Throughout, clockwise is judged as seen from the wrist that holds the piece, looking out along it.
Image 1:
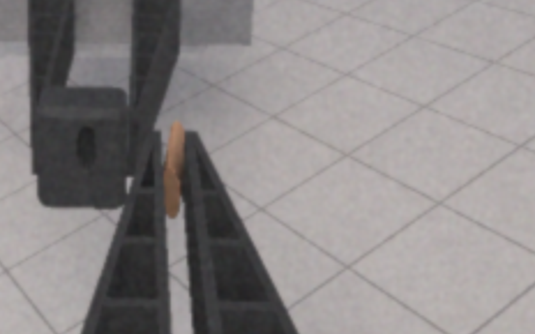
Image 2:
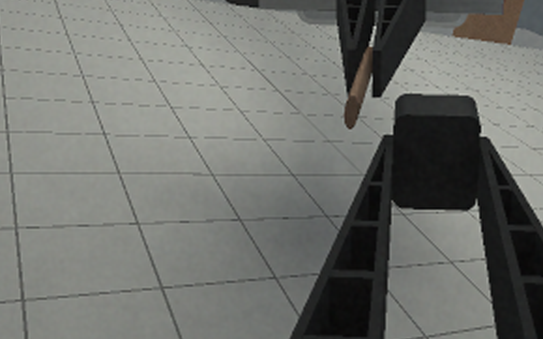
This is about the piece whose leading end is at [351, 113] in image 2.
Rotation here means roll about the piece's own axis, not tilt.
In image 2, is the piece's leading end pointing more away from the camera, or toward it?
toward
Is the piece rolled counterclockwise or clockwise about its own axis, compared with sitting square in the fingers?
counterclockwise
